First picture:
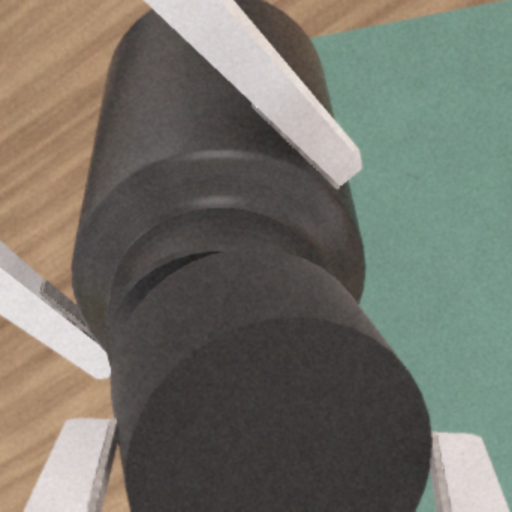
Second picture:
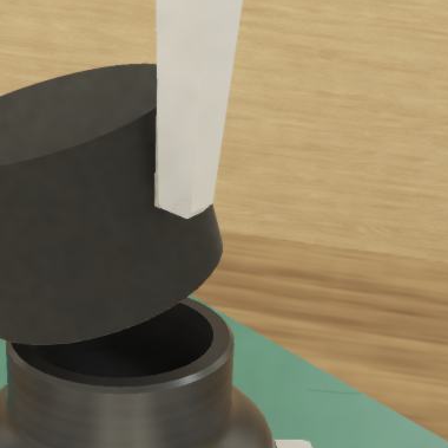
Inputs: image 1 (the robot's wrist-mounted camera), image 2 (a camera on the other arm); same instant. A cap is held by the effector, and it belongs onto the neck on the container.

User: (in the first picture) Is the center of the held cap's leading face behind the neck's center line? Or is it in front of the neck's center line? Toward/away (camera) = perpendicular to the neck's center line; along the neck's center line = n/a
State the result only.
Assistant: In front
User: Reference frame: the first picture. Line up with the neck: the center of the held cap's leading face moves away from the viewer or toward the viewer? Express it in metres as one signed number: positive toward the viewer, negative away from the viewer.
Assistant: -0.0014
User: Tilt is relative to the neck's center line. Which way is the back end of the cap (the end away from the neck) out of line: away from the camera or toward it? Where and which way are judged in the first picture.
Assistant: Toward it
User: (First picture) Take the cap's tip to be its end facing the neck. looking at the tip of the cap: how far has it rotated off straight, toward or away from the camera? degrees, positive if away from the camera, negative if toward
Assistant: +13°
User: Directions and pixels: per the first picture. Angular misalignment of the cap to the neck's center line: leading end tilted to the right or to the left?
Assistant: Left
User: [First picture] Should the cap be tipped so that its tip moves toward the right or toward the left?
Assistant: Its tip should move toward the right.
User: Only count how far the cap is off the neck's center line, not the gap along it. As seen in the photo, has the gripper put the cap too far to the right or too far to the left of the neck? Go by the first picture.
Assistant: It has put it too far to the right.
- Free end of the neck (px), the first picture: (220, 344)
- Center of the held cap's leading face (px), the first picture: (244, 375)
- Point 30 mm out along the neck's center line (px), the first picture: (222, 460)
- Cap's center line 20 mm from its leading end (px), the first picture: (267, 429)
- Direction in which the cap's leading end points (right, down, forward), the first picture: [-0.20, -0.23, 0.95]
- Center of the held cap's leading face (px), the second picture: (98, 273)
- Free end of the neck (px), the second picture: (120, 331)
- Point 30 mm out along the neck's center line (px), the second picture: (120, 173)
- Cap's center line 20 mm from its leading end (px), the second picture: (66, 173)
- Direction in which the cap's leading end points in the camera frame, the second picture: [0.27, 0.88, 0.38]
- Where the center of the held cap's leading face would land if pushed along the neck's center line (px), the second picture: (98, 326)
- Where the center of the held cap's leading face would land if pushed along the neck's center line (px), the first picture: (242, 337)
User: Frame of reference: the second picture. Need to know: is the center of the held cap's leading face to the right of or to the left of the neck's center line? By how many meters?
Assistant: 0.0039 m left
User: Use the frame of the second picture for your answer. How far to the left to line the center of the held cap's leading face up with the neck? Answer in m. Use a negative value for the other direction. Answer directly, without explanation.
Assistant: -0.0039
